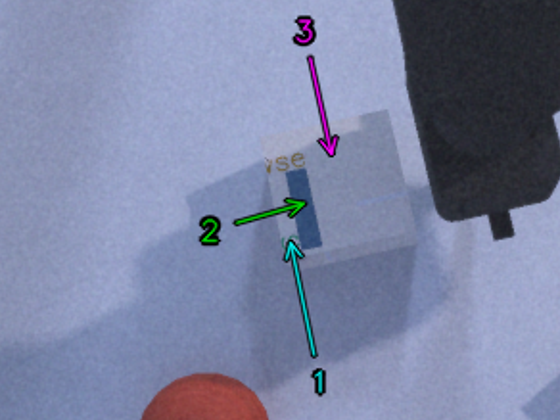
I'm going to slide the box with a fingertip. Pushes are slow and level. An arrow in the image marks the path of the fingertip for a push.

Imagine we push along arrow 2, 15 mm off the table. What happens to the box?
It slides along with almost no turn.
